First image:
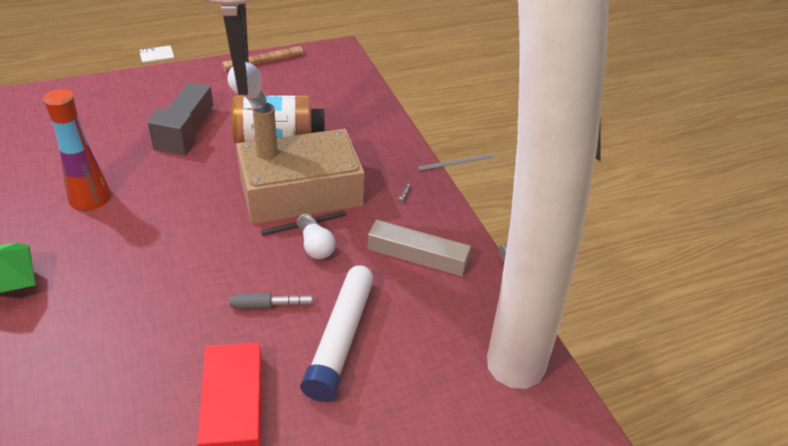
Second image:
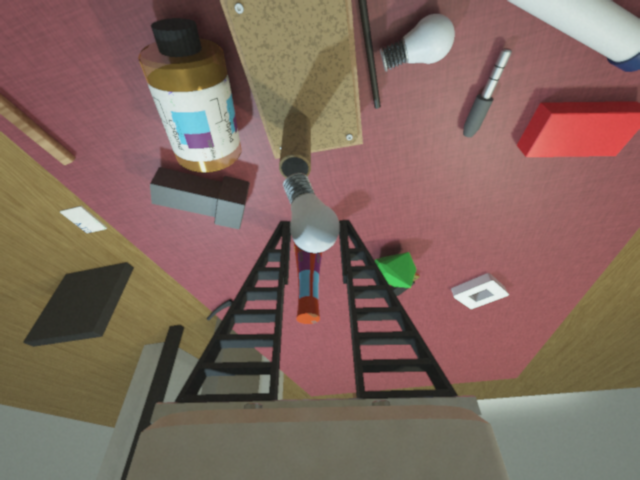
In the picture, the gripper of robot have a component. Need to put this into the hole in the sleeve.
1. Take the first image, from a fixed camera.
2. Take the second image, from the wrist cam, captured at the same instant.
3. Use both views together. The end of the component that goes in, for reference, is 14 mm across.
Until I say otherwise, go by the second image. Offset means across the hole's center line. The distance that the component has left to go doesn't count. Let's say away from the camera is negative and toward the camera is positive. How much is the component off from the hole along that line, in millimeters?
-3.5 mm
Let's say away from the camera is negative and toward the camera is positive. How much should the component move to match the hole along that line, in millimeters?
+3.5 mm
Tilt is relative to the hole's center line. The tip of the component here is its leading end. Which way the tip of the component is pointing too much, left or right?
It points too much to the left.
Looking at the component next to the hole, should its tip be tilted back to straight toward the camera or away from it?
Its tip should be tilted back away from the camera.
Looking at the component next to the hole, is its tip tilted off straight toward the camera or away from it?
Its tip is tilted off toward the camera.
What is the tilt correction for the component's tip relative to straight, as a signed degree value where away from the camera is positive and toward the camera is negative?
+14°
